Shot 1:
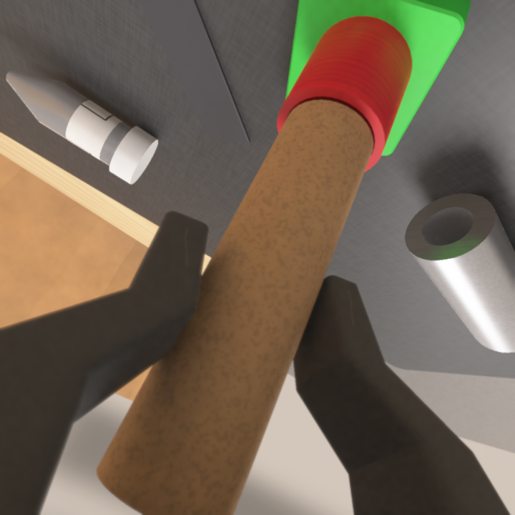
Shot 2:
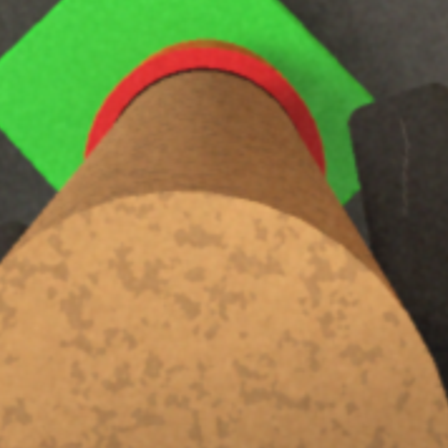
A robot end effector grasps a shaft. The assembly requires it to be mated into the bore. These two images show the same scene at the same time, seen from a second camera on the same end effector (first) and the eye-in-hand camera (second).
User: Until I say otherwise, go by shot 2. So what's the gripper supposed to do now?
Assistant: It's lined up and straight, so slide it straight in.
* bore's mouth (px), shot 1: (328, 137)
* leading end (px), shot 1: (327, 140)
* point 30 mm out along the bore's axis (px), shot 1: (291, 215)
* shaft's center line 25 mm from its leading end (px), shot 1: (297, 205)
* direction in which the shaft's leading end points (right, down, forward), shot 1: [0.40, -0.83, 0.38]
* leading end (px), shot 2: (204, 173)
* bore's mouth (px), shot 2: (204, 170)
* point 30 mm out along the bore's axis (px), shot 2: (202, 211)
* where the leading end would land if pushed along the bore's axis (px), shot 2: (204, 171)
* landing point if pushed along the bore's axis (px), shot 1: (328, 137)
